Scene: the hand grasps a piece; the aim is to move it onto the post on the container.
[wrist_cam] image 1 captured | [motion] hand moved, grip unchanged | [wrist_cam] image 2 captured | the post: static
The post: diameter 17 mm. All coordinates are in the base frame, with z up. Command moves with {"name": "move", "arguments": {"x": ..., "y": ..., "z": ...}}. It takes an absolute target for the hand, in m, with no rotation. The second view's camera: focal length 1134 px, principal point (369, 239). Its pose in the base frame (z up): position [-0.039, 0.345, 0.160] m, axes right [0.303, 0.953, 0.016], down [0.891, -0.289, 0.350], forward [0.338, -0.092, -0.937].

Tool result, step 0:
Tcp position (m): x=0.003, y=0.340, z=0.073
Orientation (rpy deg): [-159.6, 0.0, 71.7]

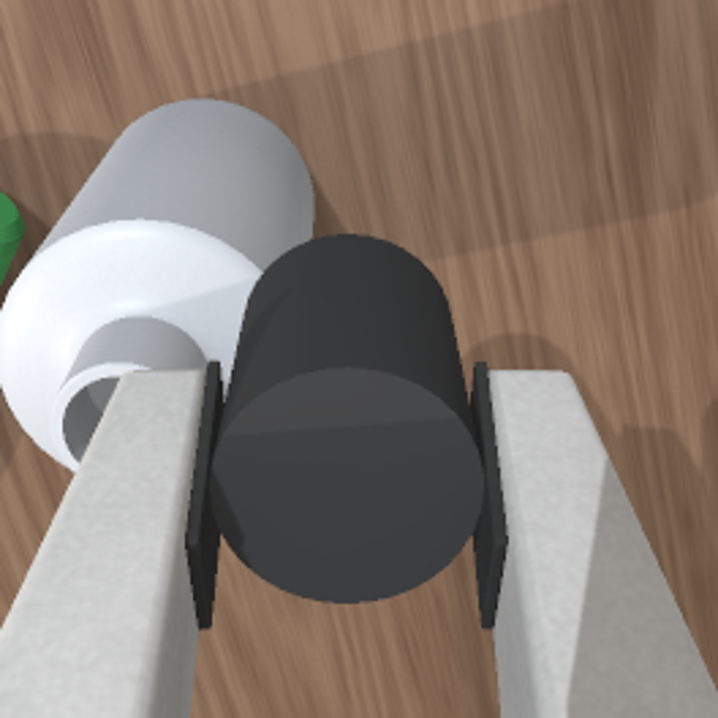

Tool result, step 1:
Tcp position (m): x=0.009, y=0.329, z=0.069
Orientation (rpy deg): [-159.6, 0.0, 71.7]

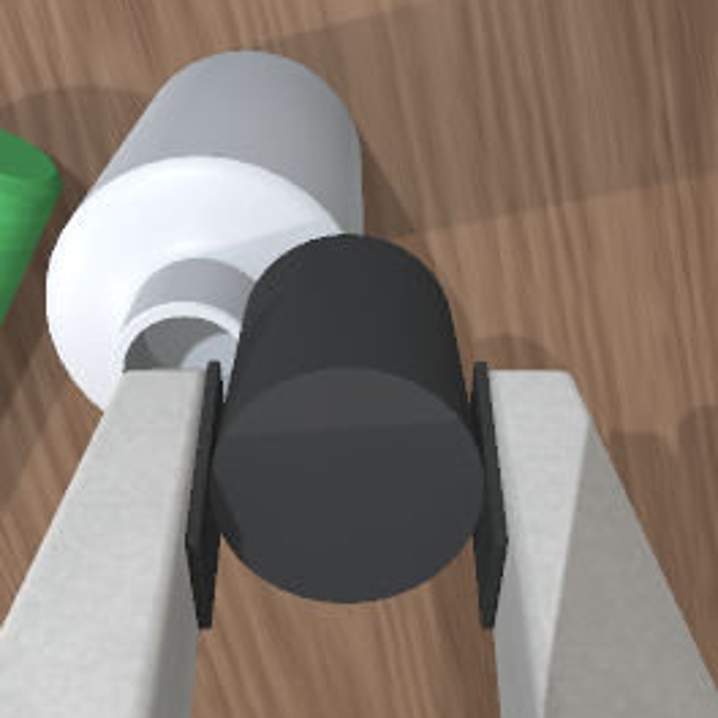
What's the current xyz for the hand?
x=0.009, y=0.329, z=0.069
